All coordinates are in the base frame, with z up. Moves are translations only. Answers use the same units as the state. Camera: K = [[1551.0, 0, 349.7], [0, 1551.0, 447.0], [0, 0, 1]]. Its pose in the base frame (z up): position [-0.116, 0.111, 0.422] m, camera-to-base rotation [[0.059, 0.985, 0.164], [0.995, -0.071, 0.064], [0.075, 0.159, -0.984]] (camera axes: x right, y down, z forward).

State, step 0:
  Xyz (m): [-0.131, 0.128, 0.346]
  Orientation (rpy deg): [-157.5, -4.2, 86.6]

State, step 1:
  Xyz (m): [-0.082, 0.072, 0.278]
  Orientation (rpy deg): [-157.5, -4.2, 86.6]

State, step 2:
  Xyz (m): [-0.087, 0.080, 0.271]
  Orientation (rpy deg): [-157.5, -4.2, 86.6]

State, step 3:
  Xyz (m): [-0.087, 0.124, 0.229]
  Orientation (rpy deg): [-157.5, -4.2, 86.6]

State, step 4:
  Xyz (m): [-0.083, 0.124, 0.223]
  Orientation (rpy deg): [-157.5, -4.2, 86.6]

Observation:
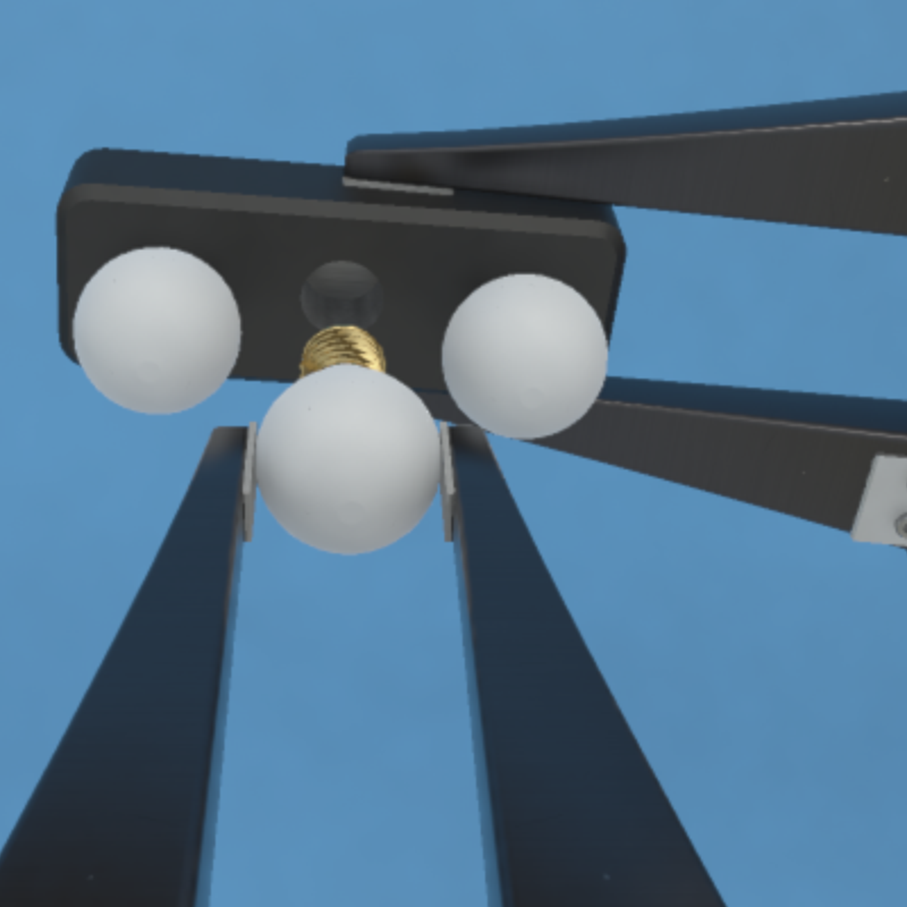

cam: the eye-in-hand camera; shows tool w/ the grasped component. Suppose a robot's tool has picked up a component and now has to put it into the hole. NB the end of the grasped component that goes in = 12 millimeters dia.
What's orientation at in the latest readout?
[-157.5, -4.2, 86.6]
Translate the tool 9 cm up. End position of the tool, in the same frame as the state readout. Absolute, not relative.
[-0.083, 0.124, 0.313]
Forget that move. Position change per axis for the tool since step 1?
[-0.001, 0.052, -0.055]
